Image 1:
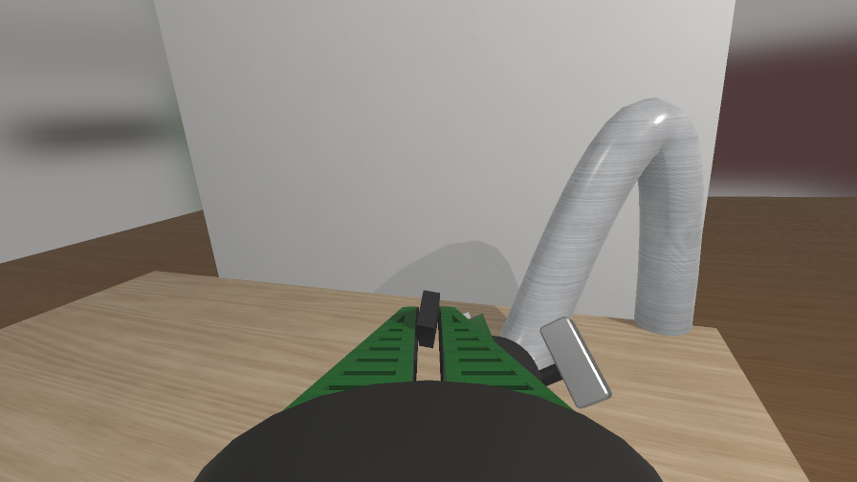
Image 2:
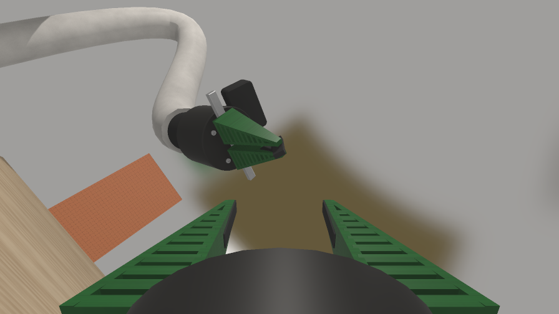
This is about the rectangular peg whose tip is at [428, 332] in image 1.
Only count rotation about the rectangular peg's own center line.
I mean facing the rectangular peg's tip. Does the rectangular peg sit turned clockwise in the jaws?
no
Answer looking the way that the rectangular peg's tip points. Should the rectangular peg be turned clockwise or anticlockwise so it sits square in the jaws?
anticlockwise
